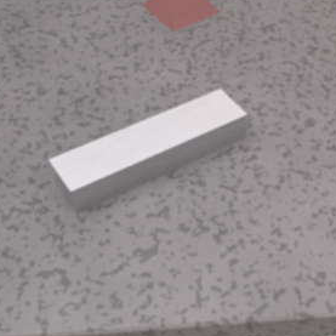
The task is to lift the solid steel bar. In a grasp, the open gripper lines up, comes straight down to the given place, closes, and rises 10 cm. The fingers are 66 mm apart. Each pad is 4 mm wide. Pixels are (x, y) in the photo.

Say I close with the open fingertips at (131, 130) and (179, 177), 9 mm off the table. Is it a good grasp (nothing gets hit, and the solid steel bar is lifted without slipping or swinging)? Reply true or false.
true
